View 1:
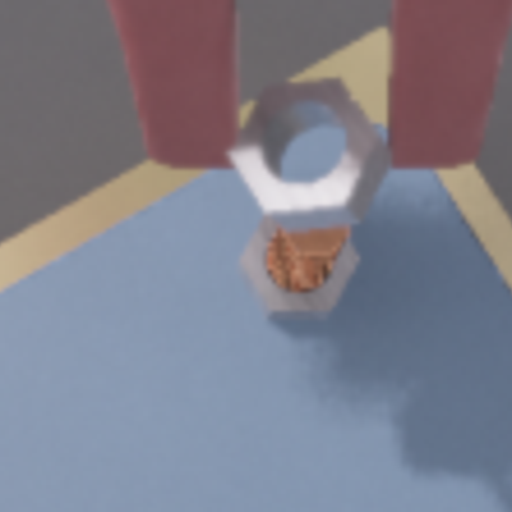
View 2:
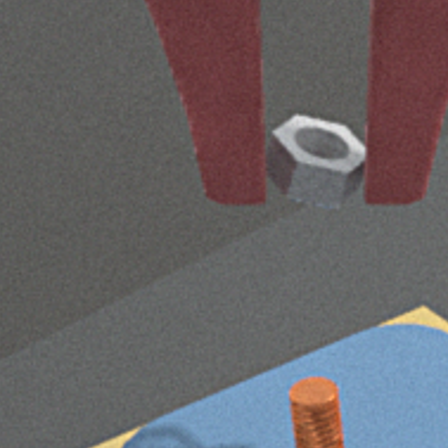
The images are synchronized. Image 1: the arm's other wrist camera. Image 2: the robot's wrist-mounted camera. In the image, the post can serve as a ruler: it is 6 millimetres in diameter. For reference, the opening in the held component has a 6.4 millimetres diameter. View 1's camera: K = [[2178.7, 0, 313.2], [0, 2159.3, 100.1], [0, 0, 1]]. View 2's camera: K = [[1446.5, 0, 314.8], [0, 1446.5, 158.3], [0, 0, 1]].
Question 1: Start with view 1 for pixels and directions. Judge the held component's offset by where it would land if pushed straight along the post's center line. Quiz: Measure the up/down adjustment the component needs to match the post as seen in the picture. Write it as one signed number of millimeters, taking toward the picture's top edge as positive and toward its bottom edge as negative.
+1.5 mm
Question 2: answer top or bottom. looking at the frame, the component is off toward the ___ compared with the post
bottom
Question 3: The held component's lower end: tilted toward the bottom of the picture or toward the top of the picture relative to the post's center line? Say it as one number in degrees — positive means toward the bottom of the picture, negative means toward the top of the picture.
6.0
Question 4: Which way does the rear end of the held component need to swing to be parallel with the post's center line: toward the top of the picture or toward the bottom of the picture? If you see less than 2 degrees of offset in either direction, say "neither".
down
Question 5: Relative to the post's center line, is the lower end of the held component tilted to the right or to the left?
right
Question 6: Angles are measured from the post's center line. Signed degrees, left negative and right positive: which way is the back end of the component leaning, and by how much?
-21.2°
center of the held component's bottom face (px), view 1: [322, 167]
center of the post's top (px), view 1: [316, 223]
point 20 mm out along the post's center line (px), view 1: [341, 168]
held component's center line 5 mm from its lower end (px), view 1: [303, 144]
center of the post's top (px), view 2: [313, 390]
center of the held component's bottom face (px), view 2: [309, 181]
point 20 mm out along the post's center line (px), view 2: [296, 241]
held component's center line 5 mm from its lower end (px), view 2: [321, 143]
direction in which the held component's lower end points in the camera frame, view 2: [-0.27, 0.82, 0.51]
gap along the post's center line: 26.7 mm
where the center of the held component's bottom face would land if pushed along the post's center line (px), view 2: [331, 381]
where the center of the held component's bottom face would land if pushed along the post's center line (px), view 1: [291, 240]
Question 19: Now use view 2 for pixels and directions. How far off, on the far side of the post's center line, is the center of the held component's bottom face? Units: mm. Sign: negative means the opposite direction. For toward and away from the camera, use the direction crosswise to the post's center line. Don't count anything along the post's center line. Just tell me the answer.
1.4
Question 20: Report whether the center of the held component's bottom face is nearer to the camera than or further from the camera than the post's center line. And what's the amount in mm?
further, 1.4 mm
